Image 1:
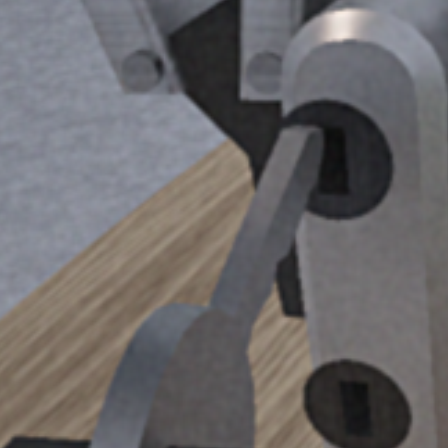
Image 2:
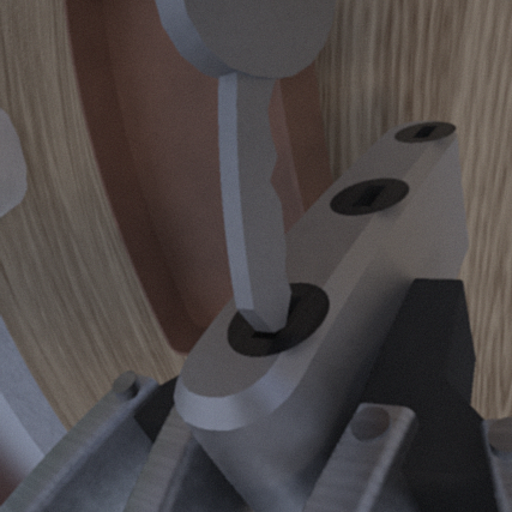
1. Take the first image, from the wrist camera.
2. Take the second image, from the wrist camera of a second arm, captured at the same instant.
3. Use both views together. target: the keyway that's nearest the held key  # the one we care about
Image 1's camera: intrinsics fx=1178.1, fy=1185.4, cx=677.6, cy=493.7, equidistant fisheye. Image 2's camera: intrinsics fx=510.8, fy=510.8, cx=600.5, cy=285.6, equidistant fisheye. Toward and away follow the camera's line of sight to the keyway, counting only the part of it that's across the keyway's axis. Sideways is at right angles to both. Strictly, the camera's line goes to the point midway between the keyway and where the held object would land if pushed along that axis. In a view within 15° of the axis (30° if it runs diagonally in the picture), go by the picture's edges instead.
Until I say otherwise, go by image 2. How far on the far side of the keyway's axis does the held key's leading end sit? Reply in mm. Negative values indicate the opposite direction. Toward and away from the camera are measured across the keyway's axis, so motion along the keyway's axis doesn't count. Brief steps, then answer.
Image 2: leading end at [270, 328], keyway at [277, 317]
Image 1: leading end at [310, 134], keyway at [331, 161]
Let g be the gap along the axis, d the offset away from image 2's camera, and s the offset to the right in image 2
s ≈ -1.1 mm
In image 2 it looks -0.7 mm out along the axis: 0.84 g + 0.54 d + 0.01 s = -0.7
In image 1 it looks -3.2 mm across the axis (right is positive): 1.0 d - 0.05 s = -3.2
Solving: g = 1.3 mm, d = -3.3 mm
=> -3.3
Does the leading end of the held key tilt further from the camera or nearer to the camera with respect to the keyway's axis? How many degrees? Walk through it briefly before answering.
If it were straight, the held key would be seen about 57° from end-on
It's seen about 74° from end-on
Its tail end leans 74 - 57 = 17° further from the camera, so its leading end points nearer to the camera
=> 17° nearer
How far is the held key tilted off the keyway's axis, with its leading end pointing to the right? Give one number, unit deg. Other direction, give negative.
-13
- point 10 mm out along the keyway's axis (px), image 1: [290, 206]
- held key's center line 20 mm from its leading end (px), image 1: [240, 303]
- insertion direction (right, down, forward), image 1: [0.11, -0.62, 0.78]
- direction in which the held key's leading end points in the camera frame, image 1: [0.10, -0.86, 0.50]
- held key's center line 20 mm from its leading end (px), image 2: [250, 123]
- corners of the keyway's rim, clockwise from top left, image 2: [280, 296], [302, 297], [274, 340], [250, 338]
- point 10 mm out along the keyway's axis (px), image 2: [246, 235]
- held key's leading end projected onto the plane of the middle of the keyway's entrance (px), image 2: [274, 337]
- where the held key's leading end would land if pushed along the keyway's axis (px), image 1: [314, 129]
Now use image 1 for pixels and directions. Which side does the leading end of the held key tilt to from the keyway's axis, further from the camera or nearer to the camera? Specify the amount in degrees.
14° nearer
